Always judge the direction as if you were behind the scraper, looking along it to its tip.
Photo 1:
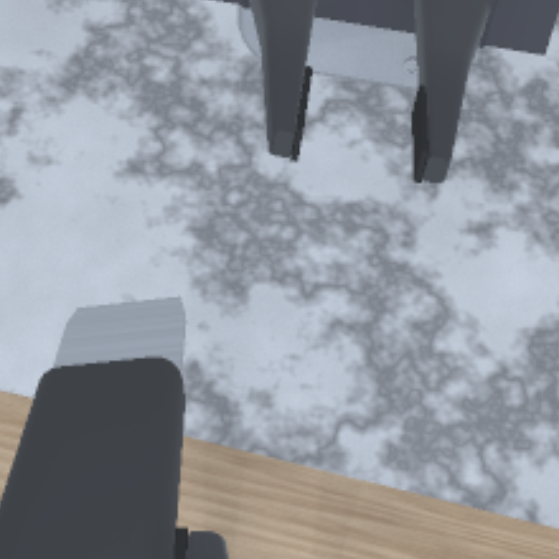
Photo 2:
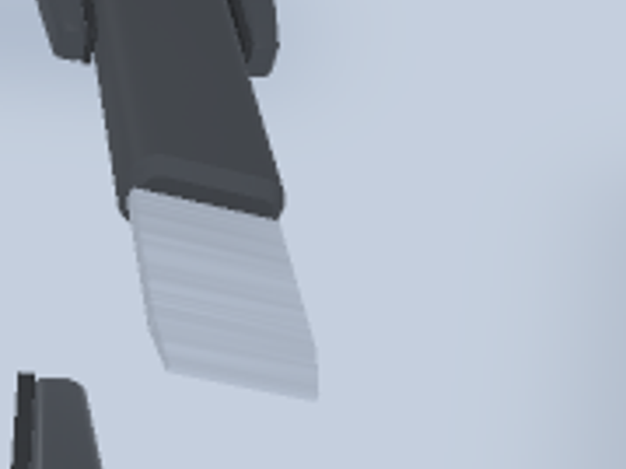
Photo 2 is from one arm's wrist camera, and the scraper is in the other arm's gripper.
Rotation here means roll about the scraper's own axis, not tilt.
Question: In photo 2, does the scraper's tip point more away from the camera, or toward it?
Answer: toward
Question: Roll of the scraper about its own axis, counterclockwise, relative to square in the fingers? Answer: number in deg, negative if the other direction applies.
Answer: 9.6
